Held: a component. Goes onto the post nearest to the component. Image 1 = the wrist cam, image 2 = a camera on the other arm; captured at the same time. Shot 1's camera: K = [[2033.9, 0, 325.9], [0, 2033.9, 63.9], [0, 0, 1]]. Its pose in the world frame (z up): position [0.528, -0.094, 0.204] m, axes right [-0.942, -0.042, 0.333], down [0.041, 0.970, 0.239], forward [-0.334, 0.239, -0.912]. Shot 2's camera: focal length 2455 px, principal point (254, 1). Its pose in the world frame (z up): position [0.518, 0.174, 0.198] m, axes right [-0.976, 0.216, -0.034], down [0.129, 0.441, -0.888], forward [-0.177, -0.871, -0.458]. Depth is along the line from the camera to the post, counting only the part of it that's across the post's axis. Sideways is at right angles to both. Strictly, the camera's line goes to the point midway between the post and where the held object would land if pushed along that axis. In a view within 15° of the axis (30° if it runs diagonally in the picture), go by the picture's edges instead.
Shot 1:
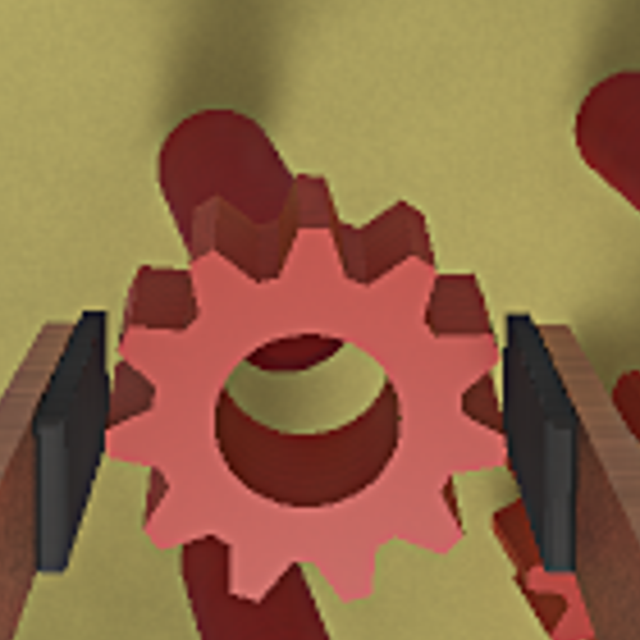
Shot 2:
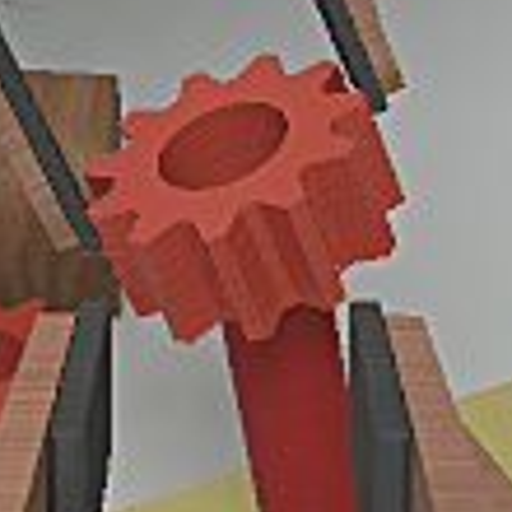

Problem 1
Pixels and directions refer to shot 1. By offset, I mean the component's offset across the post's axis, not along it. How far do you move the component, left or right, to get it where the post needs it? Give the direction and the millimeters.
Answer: 1 mm right
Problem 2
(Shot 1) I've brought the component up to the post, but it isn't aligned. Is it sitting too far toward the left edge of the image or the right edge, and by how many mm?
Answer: The left edge, 1 mm
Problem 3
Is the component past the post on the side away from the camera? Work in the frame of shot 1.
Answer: Yes
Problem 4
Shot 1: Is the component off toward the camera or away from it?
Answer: away
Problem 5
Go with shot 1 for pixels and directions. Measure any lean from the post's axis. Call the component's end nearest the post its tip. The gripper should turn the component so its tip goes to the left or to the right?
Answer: So the tip goes to the left.
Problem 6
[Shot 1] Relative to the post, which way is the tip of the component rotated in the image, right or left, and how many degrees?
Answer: Right, 9.2 degrees
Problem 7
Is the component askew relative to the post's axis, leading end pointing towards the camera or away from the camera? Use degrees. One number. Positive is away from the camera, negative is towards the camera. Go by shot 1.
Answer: 5.2
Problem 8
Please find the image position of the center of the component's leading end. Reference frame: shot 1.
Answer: (304, 354)
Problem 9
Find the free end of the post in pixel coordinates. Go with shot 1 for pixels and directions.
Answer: (294, 314)
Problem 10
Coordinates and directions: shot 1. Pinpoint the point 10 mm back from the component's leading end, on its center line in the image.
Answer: (306, 405)
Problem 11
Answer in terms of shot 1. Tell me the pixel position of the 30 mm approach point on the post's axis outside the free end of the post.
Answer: (381, 477)
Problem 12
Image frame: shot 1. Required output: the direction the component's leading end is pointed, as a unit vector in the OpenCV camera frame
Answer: [-0.03, -0.25, 0.97]
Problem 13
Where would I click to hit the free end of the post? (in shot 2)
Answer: (269, 271)
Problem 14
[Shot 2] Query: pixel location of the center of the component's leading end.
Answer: (265, 243)
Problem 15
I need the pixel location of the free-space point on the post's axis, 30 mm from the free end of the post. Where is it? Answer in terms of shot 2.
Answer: (222, 23)
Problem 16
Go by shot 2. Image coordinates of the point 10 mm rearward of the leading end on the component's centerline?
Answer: (232, 167)
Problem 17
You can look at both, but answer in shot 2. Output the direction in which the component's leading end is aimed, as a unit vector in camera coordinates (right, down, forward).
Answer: [0.33, 0.80, 0.50]
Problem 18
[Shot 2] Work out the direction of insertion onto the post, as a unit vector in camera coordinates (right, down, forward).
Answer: [0.15, 0.86, 0.49]
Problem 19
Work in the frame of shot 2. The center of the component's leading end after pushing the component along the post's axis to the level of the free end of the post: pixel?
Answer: (272, 280)
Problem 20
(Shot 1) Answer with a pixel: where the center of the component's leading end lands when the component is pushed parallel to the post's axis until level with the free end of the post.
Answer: (293, 332)
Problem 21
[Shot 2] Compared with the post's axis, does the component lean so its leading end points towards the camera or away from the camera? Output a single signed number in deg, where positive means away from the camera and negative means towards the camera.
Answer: 1.0
